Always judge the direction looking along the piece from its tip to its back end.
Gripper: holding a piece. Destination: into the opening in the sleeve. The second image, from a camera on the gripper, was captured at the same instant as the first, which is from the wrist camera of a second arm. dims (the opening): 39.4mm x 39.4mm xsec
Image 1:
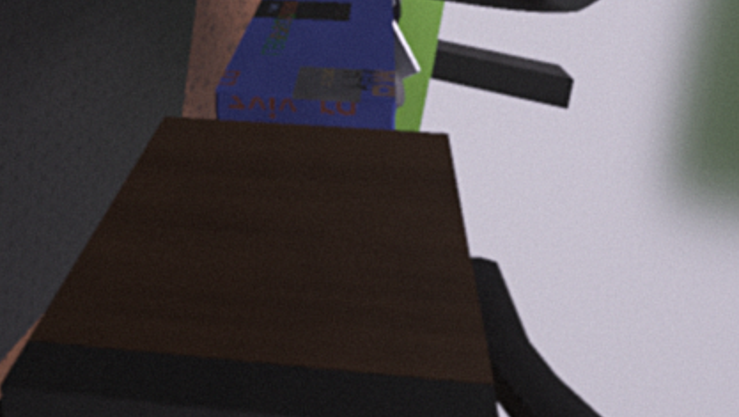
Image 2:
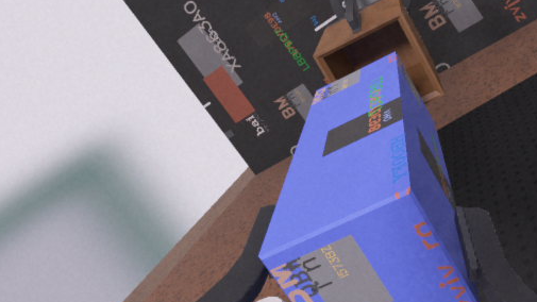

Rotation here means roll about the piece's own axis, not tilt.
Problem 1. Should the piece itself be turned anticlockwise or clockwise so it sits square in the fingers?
Anticlockwise

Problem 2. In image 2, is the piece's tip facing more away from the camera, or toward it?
Away

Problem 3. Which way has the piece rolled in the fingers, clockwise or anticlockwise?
Clockwise
